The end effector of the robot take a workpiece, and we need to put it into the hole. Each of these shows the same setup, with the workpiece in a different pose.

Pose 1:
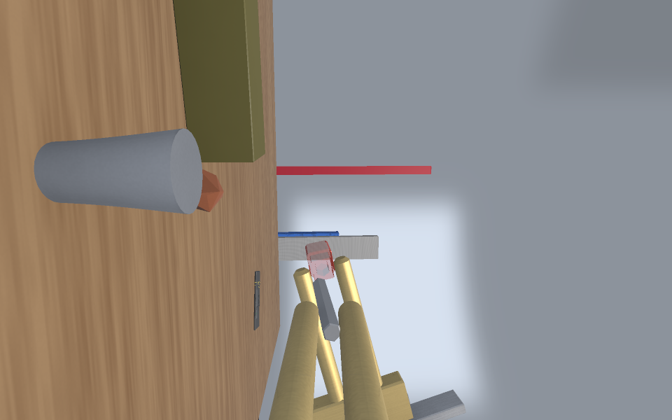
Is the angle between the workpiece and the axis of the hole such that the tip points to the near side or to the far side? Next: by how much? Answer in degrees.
Far side, 4.5°
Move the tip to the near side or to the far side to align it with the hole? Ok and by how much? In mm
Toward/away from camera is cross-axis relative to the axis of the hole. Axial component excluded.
Near side, 1.0 mm
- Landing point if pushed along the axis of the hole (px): [316, 273]

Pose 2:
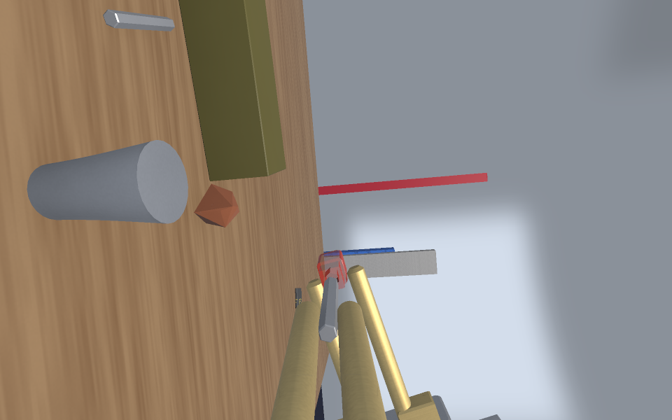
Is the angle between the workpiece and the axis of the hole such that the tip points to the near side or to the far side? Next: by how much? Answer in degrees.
Far side, 0.3°
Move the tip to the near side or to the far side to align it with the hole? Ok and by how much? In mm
0.0 mm
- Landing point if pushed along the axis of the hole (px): [331, 279]

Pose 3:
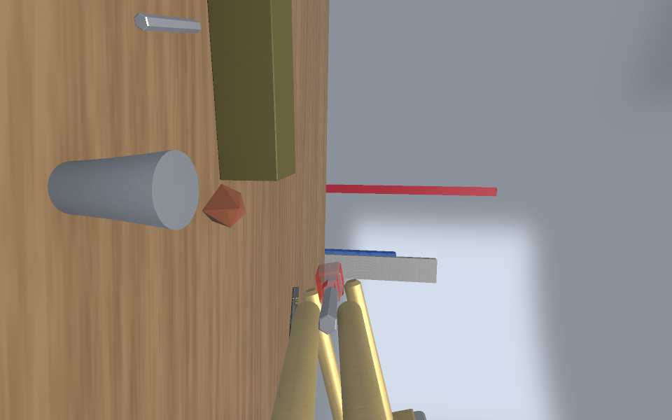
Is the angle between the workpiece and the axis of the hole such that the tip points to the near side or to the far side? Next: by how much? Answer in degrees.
Far side, 10.2°
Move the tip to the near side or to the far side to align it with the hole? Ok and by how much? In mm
Far side, 2.9 mm
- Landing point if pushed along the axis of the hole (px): [332, 286]

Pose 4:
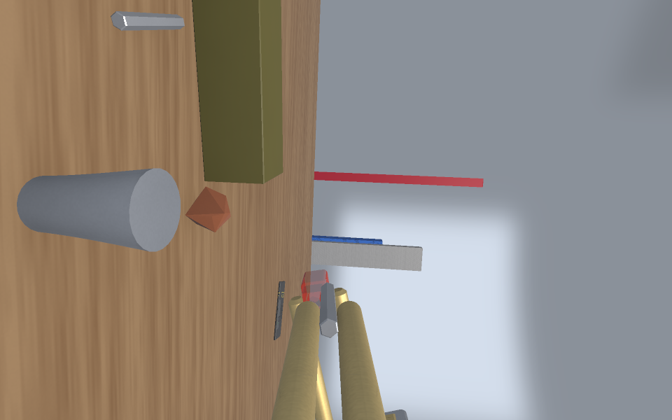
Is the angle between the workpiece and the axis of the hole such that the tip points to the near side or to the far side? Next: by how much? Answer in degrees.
Far side, 8.8°
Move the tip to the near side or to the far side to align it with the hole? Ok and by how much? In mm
Far side, 10.0 mm
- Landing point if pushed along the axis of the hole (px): [328, 284]
